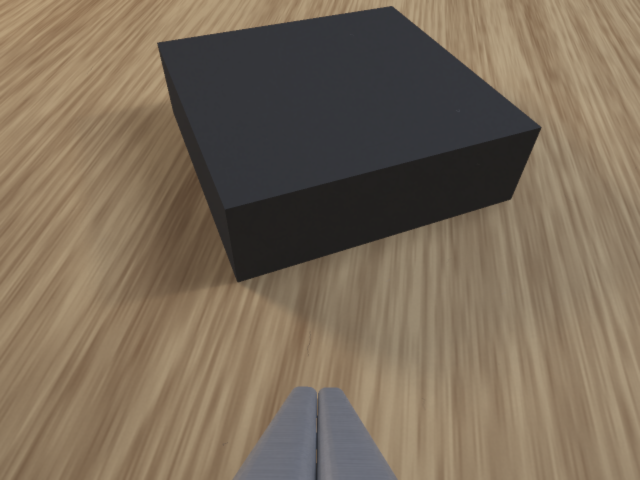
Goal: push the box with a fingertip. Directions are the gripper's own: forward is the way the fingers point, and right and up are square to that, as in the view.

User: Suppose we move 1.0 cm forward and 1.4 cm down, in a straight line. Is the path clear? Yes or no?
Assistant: Yes
